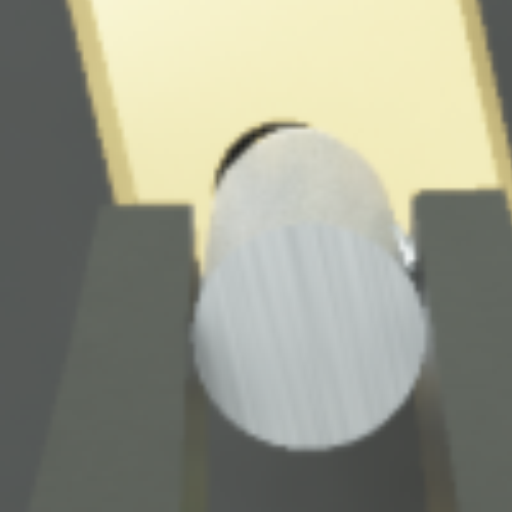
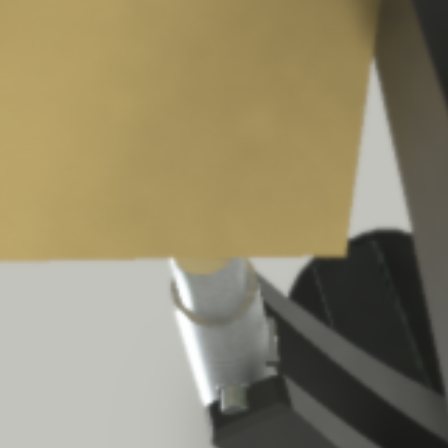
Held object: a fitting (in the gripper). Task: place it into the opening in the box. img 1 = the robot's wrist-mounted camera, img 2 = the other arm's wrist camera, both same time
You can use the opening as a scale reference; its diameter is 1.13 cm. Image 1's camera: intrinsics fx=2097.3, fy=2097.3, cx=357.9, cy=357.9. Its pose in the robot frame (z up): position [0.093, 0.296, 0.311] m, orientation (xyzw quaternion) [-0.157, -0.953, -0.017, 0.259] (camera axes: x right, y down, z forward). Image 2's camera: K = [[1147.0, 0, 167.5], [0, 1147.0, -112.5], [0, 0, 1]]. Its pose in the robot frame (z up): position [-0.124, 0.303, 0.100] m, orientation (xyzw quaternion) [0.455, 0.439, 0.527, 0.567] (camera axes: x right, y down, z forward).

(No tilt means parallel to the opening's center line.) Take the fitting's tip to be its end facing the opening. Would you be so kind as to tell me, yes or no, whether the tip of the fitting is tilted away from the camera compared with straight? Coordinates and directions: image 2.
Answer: No
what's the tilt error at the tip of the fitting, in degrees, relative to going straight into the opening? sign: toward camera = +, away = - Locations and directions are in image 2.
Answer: +6°
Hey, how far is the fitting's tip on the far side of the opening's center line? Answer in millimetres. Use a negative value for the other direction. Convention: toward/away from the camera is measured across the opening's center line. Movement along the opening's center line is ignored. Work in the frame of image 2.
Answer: 0.4
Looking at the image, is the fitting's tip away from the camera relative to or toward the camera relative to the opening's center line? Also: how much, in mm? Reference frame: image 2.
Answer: 0.4 mm away
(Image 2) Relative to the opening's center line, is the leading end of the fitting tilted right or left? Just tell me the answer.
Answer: Left
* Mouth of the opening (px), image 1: [284, 191]
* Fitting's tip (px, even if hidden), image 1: [300, 193]
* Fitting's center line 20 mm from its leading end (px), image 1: [303, 248]
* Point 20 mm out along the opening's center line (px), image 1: [303, 193]
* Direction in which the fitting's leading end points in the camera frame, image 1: [-0.04, -0.25, 0.97]
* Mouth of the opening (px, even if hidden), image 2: [206, 130]
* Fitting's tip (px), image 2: [203, 242]
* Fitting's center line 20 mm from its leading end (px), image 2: [221, 313]
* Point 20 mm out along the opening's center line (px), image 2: [204, 232]
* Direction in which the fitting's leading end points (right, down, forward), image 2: [-0.15, -0.73, -0.67]
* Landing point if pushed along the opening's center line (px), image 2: [205, 127]
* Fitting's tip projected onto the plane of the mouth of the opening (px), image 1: [278, 191]
